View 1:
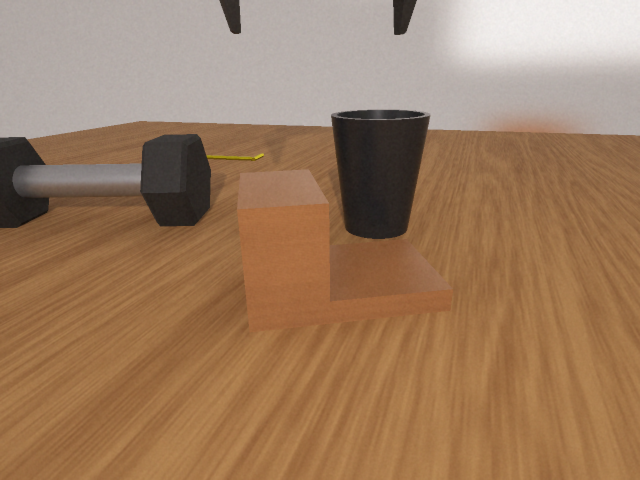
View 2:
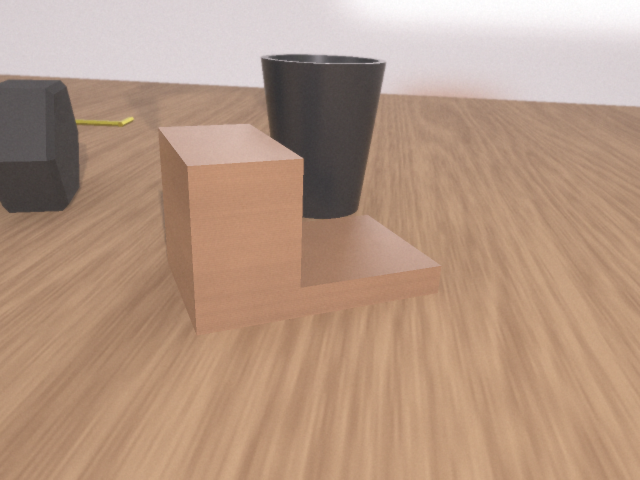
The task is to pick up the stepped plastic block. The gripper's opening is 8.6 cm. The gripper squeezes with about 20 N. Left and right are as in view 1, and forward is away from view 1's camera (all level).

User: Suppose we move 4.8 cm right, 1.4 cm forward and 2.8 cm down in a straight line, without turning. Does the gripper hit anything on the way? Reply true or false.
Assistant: false
